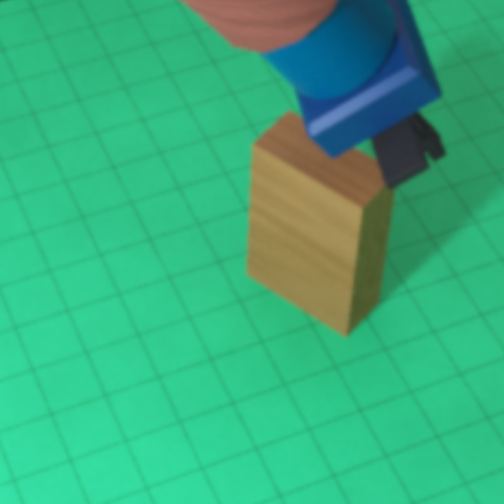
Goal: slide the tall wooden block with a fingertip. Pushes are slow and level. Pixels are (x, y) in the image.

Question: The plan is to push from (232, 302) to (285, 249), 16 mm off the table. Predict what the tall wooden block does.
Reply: It slides, and turns clockwise by about 30° (seen from above).
